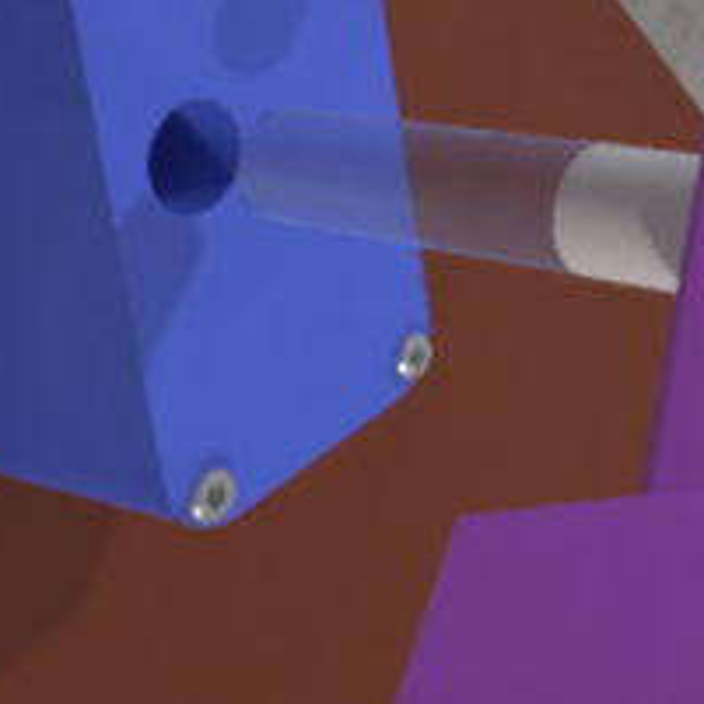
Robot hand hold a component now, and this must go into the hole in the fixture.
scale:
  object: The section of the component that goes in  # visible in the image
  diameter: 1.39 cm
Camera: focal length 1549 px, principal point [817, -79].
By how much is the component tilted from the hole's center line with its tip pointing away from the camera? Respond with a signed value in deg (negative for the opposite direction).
5.0
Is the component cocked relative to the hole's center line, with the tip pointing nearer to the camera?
No
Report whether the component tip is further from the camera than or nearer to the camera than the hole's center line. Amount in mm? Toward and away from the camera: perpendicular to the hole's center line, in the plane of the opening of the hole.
Further, 0.6 mm
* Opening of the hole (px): [196, 156]
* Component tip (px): [277, 162]
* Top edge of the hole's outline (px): [207, 98]
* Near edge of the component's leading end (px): [236, 157]
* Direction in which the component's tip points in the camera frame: [-0.85, -0.02, 0.53]
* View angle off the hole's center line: 42.1 degrees
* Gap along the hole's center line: 13.5 mm
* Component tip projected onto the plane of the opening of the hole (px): [200, 153]
